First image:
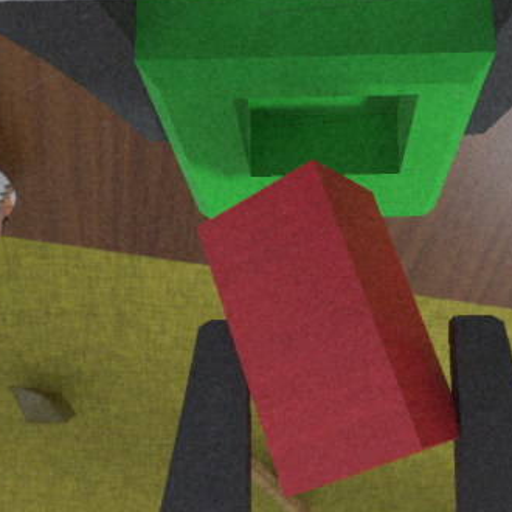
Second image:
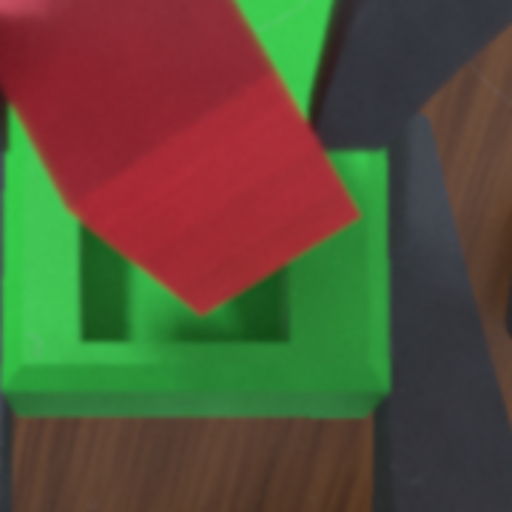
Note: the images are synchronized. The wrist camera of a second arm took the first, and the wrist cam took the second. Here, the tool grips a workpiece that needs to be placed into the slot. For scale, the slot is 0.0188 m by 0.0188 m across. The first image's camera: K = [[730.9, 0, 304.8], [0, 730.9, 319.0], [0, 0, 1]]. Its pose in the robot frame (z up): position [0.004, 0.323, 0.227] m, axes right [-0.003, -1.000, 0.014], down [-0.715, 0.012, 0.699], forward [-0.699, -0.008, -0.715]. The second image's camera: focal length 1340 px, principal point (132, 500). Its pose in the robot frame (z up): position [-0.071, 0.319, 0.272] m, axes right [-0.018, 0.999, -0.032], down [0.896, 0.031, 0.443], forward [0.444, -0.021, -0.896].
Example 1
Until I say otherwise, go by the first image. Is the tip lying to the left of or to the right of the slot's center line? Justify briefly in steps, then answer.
Tip at (288, 208), slot at (325, 140)
Gap along the axis ≈ 7.4 mm
Pushed straight in, it lands at (287, 148)
Its miss has a component of 37.6 px left
Scale that way ≈ 8.73 px/mm
Offset = 37.6 / 8.73 = 4.3 mm
=> left
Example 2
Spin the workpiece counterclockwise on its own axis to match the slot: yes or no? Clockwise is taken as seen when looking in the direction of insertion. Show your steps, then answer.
Across its tip, its midline runs from (235, 238) to (345, 176)
Matched to the slot, that would run from (224, 229) to (351, 187)
So it's rolled about 28° counterclockwise
=> no
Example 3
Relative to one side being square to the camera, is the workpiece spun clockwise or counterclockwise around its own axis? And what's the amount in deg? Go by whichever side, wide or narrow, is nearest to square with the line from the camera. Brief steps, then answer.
Across its tip, its midline runs from (235, 238) to (345, 176)
Square to the camera, that would run from (225, 231) to (351, 185)
So it's rolled about 23° counterclockwise
=> 23 deg counterclockwise
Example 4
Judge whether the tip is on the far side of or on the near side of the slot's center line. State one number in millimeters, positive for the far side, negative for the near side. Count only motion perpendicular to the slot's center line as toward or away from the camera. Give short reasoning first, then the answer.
The first image: tip at (288, 208), slot at (325, 140)
The second image: tip at (237, 192), slot at (183, 238)
Let g be the gap along the axis, d the offset away from the first image's camera, and s the offset to the right in the first image
s ≈ -4.3 mm
In the first image it looks 7.4 mm out along the axis: 0.89 g + 0.45 d + 0.01 s = 7.4
In the second image it looks 4.1 mm out along the axis: 0.29 g + 0.95 d - 0.05 s = 4.1
Solving: g = 7.4 mm, d = 1.8 mm
=> 1.8
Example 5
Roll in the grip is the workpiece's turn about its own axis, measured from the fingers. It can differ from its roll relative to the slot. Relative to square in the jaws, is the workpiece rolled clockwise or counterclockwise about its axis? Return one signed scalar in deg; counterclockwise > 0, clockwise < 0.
28
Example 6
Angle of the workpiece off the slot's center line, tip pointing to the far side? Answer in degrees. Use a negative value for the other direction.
1
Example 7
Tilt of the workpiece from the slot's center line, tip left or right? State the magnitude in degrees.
18 deg left
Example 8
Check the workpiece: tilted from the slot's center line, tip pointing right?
no
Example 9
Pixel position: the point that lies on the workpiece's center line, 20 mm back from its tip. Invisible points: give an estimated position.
(347, 373)
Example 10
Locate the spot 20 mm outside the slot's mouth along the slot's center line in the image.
(328, 311)
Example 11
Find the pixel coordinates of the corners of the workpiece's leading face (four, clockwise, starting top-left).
(196, 227), (313, 159), (372, 191), (268, 247)
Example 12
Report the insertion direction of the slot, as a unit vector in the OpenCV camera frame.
[-0.01, -0.97, 0.23]
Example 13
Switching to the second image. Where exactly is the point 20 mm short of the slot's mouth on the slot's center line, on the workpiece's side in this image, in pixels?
(189, 158)
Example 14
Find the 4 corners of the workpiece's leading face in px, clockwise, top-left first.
(120, 169), (273, 67), (361, 216), (201, 316)
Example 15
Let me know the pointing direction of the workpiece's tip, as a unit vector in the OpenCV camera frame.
[0.33, 0.09, 0.94]
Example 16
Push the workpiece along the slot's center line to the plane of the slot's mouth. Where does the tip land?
(232, 219)
